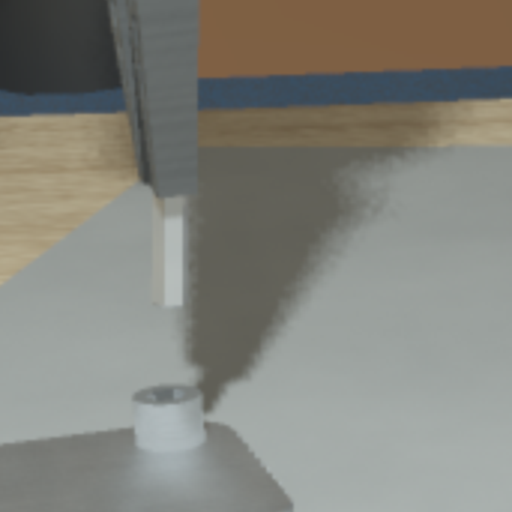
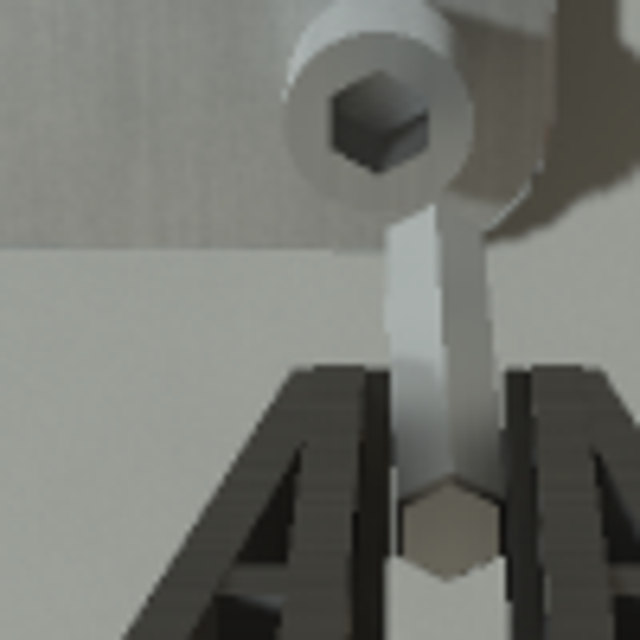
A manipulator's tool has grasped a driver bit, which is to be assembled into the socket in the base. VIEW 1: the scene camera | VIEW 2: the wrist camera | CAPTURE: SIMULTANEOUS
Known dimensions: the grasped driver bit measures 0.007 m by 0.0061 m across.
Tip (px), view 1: (169, 304)
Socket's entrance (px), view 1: (166, 394)
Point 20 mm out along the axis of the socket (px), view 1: (158, 294)
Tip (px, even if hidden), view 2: (434, 250)
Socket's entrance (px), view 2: (378, 123)
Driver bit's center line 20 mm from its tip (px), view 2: (443, 407)
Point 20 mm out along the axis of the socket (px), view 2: (371, 227)
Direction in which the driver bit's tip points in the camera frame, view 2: [-0.03, -0.43, 0.90]
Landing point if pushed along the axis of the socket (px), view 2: (435, 162)
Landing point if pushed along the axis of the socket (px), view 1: (176, 387)
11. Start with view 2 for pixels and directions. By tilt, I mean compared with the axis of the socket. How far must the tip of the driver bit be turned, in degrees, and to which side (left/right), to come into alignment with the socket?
2 degrees, right
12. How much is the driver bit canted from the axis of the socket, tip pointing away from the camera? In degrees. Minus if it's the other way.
-6
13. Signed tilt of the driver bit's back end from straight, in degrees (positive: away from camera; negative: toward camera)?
+6°
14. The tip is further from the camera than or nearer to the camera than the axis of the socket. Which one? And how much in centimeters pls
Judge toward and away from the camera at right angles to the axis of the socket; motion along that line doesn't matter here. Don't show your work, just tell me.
Further, 0.27 cm
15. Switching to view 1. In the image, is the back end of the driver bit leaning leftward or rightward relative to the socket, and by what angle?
Rightward, 5°
